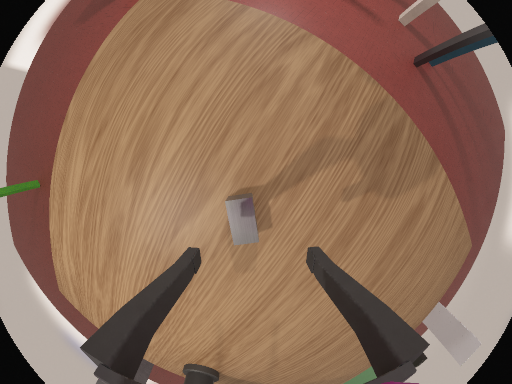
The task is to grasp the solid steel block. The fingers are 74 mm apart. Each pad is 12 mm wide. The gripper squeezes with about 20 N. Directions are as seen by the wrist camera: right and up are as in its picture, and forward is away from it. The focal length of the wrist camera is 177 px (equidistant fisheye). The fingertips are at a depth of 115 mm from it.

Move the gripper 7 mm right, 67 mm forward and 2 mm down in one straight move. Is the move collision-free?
Yes
